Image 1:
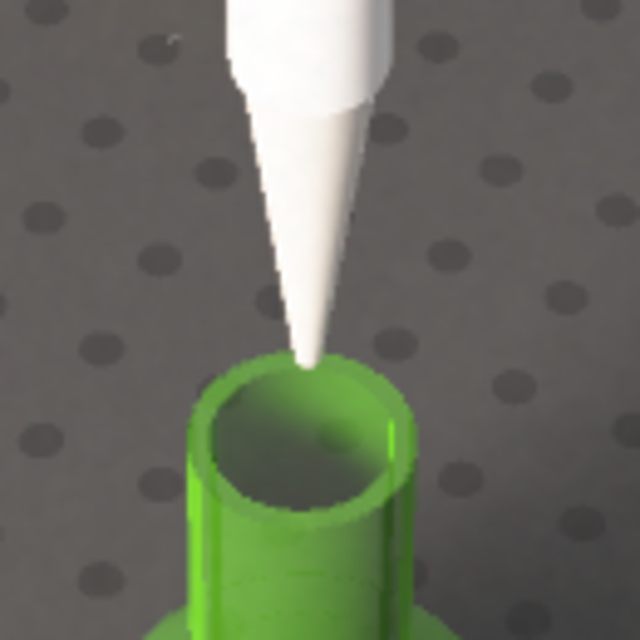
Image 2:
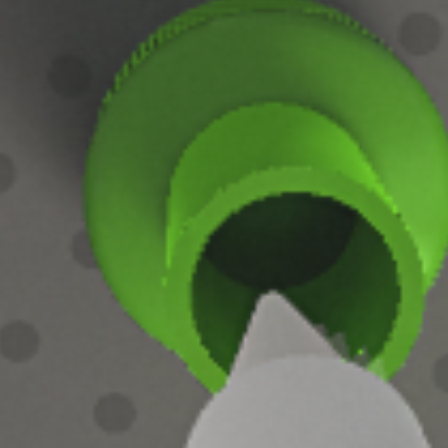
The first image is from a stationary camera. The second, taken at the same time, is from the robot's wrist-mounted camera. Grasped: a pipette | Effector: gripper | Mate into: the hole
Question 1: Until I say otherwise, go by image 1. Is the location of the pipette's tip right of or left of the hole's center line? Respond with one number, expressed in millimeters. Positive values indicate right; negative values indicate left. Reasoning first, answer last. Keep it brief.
Tip at x=308, y=356, hole at x=301, y=438
Gap along the axis ≈ 8.9 mm
Pushed straight in, it lands at x=308, y=418
Its miss has a component of 6.3 px right
Scale that way ≈ 10.8 px/mm
Offset = 6.3 / 10.8 = 0.6 mm
Answer: 0.6
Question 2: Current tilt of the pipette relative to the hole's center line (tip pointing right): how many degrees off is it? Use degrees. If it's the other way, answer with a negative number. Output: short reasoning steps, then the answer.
Tip at x=308, y=356
30 mm back along its center line: x=310, y=137
If it were straight, that would be at x=309, y=136
The difference has a component of 0.4 px right
At about 11.45 px/mm, that's 0.4 / 11.45 = 0.0 mm
Its rear end leans asin(0.0 / 30) = 0° that way
Answer: 0
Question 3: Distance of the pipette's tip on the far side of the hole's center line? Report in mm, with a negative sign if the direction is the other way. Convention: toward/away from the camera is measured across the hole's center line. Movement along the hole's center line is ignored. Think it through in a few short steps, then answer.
Image 1: tip at x=308, y=356, hole at x=301, y=438
Image 2: tip at x=272, y=307, hole at x=295, y=295
Let g be the gap along the axis, d the offset away from image 1's camera, and s the offset to the right in image 1
s ≈ 0.6 mm
In image 1 it looks 7.5 mm out along the axis: 0.63 g + 0.77 d = 7.5
In image 2 it looks -1.9 mm across the axis (right is positive): -0.89 d + 0.46 s = -1.9
Solving: g = 8.9 mm, d = 2.4 mm
Answer: 2.4
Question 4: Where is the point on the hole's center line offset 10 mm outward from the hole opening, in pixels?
x=302, y=369
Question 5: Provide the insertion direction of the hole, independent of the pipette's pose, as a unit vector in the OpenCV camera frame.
[-0.08, 0.65, 0.76]
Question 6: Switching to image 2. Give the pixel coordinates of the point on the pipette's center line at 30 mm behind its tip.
x=295, y=421
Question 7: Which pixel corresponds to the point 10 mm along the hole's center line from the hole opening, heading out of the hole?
x=302, y=325
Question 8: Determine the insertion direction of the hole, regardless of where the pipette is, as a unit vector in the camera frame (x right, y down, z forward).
[-0.02, -0.19, 0.98]
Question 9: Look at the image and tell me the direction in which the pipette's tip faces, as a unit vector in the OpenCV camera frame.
[-0.03, -0.19, 0.98]
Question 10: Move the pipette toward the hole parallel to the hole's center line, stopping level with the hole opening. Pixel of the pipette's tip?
x=267, y=282
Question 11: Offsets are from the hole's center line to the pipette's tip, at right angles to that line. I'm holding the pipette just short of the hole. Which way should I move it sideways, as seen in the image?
Right.
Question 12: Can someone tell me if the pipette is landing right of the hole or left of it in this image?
It's landing left of it.
